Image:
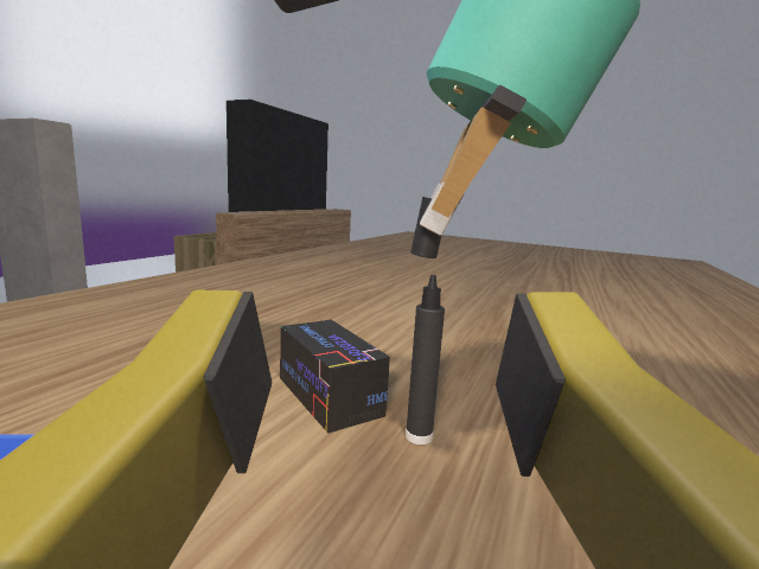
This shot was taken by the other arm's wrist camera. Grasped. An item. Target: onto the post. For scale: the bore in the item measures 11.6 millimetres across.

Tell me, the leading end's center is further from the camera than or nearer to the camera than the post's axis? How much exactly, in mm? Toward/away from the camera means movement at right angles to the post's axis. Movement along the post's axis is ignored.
Unclear from this view: somewhere between 8.0 mm nearer and 6.0 mm further. I'd look again from closer, or from another side.
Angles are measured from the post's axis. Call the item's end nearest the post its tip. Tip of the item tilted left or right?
Left
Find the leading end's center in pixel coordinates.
(423, 255)
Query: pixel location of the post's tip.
(433, 275)
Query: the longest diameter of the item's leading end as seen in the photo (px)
27 px
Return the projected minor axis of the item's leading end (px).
4 px
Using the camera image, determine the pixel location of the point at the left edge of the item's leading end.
(410, 252)
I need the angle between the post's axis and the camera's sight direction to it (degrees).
79 degrees
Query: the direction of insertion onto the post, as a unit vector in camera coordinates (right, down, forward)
[-0.06, 0.97, 0.22]
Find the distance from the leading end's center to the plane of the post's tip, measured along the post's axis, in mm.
9.9 mm
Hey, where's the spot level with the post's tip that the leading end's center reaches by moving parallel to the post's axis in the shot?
(421, 274)
